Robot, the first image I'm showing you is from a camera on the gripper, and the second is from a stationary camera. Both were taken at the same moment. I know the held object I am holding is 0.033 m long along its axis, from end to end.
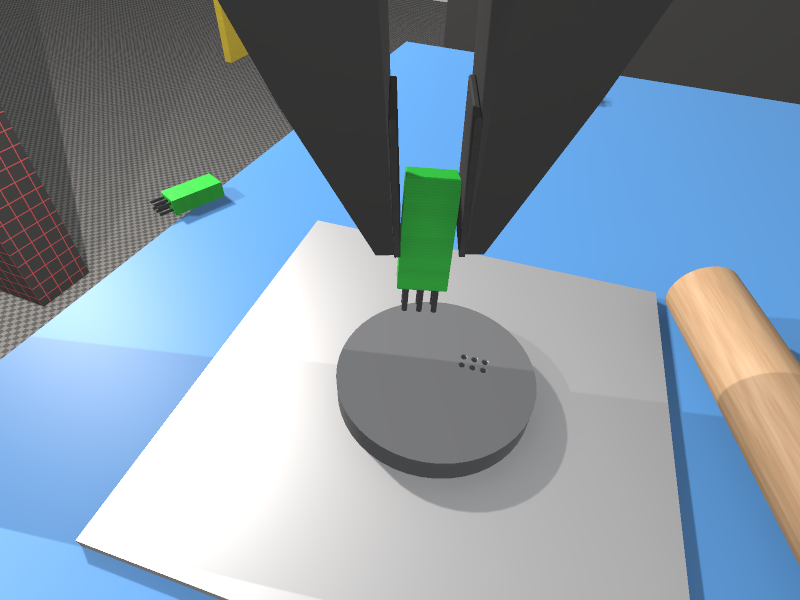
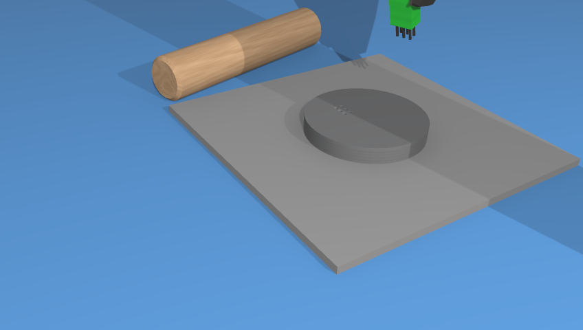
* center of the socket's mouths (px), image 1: [473, 363]
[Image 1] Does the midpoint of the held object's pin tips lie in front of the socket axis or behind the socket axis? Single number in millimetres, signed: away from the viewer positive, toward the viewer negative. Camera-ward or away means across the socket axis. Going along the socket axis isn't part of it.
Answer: -20.1
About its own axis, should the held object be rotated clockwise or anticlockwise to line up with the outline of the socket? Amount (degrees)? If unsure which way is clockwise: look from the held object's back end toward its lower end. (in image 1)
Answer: 16.8° clockwise
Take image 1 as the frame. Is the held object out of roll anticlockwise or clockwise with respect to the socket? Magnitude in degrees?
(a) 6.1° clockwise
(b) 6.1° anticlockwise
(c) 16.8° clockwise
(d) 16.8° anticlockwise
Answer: d
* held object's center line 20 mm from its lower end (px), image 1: [426, 229]
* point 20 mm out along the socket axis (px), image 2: [346, 74]
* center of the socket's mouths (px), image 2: [342, 110]
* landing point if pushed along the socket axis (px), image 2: [394, 112]
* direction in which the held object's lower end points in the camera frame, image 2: [0.15, 0.73, 0.67]
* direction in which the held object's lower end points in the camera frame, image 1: [-0.08, 0.87, 0.49]
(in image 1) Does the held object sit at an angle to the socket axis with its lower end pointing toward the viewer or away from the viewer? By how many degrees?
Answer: 14.7° toward
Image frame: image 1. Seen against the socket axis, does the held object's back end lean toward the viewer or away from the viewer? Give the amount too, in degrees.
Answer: 14.7° away
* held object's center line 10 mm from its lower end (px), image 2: [405, 17]
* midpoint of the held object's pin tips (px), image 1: [418, 306]
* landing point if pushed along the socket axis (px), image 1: [409, 404]
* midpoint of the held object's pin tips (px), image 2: [405, 35]
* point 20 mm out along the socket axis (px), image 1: [483, 321]
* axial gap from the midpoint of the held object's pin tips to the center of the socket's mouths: 41.5 mm
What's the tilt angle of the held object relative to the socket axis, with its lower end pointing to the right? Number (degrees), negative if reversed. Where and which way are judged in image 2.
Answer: 9.3
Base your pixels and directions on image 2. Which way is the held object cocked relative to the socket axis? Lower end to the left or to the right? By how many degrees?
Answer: 9.3° right
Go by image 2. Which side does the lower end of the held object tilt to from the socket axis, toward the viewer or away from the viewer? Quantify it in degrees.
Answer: 11.4° away
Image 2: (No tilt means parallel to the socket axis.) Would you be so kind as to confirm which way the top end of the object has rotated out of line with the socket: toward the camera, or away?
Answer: Toward
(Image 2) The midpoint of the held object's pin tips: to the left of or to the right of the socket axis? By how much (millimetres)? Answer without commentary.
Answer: 26.4 mm right
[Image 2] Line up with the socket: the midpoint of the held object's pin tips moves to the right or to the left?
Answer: left
